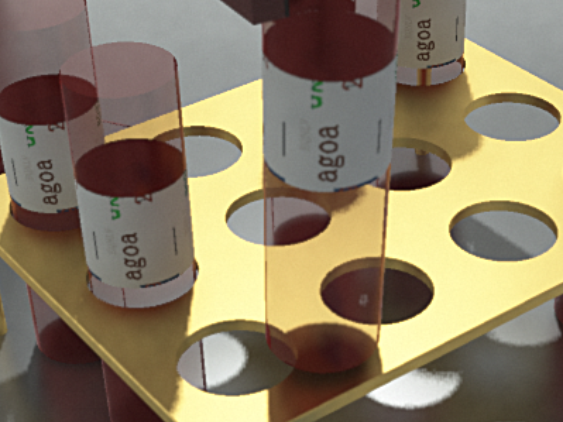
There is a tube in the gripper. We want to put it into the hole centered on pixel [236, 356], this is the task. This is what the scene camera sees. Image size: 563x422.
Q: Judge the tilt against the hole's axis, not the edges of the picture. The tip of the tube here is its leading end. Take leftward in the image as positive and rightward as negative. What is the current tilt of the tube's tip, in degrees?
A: 2°
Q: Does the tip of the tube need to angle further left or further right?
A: Further right
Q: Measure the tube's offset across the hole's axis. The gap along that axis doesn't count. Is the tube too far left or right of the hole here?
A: right
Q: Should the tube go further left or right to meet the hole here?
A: left
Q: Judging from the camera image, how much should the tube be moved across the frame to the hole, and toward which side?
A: 21 mm toward the left
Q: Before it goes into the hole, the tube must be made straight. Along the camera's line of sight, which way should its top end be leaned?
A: Away from the camera
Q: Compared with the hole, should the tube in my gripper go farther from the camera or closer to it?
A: It should go closer to the camera.
